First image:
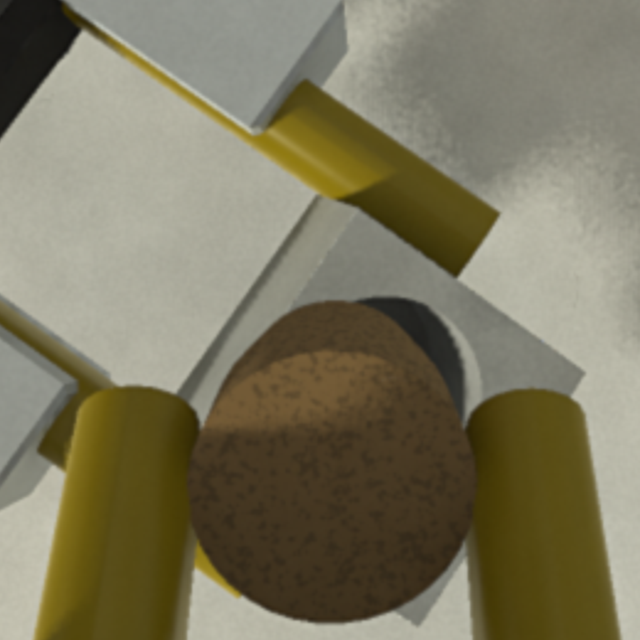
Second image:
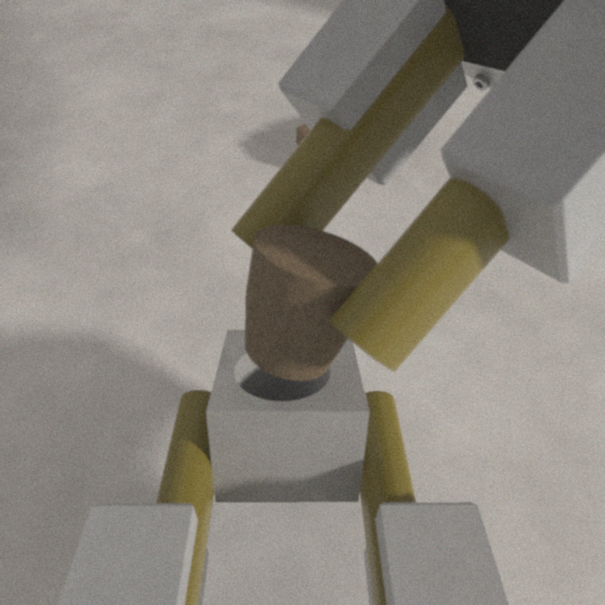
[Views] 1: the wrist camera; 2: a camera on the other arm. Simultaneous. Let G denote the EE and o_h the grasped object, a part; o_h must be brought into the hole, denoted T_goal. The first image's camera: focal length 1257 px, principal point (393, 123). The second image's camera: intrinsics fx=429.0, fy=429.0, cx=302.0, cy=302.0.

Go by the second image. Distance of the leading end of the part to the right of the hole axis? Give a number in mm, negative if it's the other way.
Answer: 1.5
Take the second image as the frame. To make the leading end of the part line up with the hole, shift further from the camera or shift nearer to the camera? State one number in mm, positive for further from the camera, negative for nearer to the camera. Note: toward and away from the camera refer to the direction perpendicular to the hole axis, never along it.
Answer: 9.9
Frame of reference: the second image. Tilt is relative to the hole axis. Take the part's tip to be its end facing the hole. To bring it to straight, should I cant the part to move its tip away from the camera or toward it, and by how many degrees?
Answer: Tip toward the camera, 4°
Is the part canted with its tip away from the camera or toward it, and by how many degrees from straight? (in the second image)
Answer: Tip away from the camera, 4°
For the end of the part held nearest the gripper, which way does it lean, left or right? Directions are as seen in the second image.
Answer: right
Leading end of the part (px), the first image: (334, 388)
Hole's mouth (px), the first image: (383, 399)
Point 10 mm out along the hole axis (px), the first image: (400, 416)
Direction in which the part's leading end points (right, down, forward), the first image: [-0.04, -0.15, 0.99]
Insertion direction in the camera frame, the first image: [-0.22, 0.00, 0.97]
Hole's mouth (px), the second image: (282, 369)
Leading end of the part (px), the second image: (288, 350)
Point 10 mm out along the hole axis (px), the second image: (282, 339)
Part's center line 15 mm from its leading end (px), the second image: (303, 300)
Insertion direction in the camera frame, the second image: [-0.02, 0.89, 0.46]
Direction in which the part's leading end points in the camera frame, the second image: [-0.26, 0.83, 0.49]
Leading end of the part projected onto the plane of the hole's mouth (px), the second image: (287, 391)
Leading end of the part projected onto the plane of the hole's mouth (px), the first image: (316, 368)
